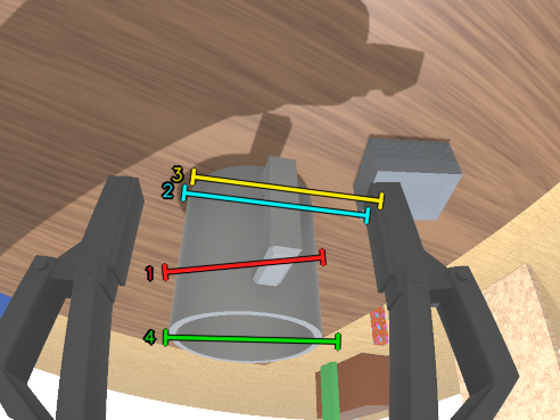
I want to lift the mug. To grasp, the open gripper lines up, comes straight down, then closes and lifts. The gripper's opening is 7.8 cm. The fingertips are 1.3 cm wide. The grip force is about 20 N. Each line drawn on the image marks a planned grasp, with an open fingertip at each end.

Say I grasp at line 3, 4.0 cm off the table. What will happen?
It's held firmly, and lifts cleanly.
